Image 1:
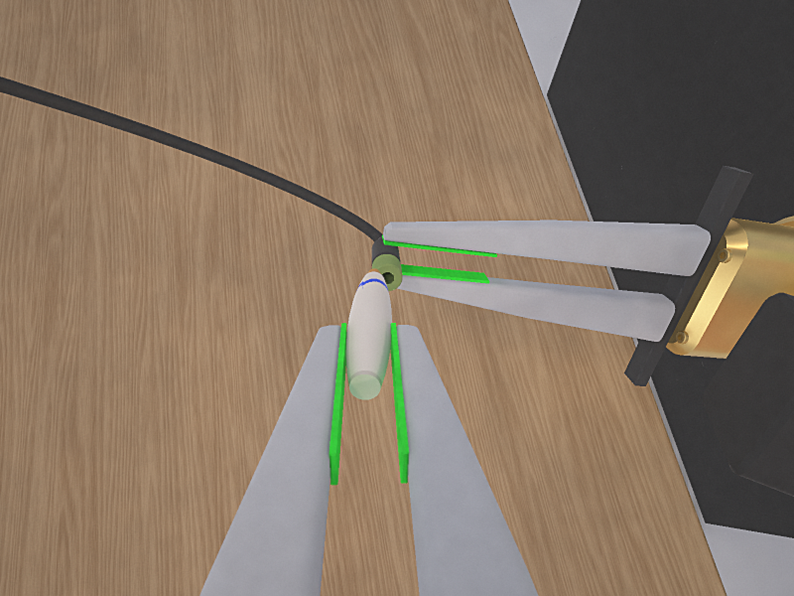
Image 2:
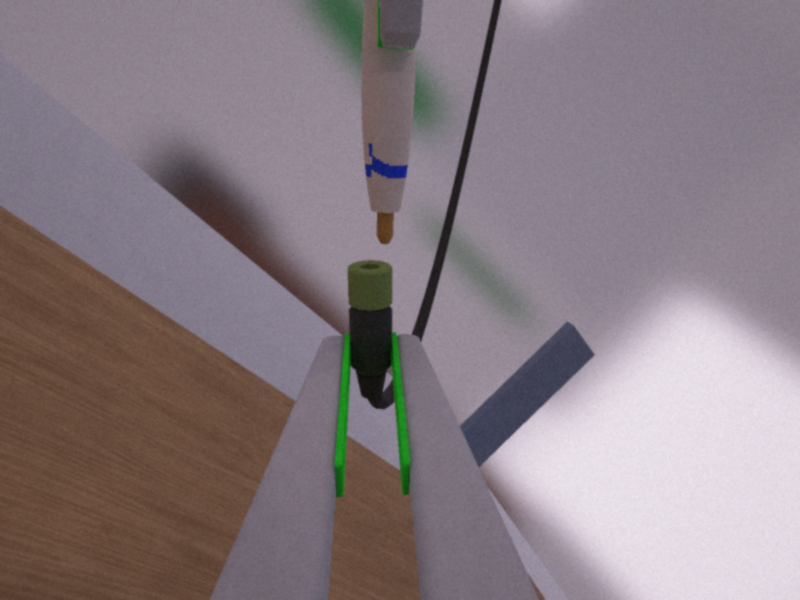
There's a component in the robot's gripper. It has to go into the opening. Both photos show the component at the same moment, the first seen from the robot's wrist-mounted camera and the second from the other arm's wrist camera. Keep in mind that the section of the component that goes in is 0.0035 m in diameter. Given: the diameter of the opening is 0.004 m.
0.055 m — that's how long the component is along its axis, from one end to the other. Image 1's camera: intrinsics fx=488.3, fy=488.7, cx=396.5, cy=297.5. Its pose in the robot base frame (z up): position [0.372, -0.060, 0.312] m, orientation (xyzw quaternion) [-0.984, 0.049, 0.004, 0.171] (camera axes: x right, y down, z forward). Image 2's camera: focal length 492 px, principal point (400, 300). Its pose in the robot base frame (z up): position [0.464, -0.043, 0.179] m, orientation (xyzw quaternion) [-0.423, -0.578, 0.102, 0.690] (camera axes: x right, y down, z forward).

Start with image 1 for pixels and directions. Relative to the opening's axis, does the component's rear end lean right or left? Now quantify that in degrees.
3° left
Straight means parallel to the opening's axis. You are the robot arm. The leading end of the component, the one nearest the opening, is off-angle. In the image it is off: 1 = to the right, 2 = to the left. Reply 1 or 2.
1
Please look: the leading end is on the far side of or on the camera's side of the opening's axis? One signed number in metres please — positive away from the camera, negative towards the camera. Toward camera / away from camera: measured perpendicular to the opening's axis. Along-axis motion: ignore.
-0.004
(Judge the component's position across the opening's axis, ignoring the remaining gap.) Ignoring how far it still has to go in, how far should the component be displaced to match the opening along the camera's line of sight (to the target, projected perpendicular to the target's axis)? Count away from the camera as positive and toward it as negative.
+4 mm
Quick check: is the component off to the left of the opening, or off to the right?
It's off to the left.
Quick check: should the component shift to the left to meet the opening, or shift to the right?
It should shift to the right.
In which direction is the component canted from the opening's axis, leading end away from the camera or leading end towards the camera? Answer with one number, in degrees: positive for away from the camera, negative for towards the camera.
+2
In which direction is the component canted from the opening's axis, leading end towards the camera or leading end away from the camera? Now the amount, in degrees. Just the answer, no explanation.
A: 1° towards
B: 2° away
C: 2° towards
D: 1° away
B
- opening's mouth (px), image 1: (387, 278)
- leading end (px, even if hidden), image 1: (374, 271)
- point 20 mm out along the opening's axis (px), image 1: (390, 311)
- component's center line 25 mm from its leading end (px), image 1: (371, 312)
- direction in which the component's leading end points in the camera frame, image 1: [-0.01, -0.44, 0.90]
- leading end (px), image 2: (384, 243)
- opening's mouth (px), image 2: (370, 266)
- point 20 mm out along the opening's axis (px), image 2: (368, 164)
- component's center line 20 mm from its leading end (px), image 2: (386, 143)
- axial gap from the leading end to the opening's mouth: 0.004 m
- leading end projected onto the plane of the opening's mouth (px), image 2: (384, 259)
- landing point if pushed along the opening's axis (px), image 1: (374, 266)
